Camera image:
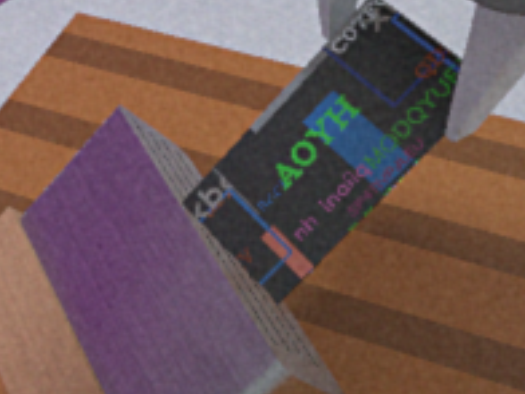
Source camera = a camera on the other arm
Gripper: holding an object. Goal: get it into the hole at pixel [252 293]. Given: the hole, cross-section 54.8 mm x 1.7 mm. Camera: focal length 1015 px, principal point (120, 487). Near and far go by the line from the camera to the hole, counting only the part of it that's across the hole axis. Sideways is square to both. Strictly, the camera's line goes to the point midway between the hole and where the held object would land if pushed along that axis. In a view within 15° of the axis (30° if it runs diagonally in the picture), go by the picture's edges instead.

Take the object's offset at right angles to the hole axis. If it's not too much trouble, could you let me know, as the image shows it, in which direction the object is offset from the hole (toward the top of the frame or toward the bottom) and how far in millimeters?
Toward the top of the frame, 15.0 mm
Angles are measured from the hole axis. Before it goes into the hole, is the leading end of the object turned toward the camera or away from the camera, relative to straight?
toward
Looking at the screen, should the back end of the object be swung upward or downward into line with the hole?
downward
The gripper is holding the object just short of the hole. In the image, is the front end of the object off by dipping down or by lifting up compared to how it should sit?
down
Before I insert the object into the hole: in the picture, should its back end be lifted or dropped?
Dropped
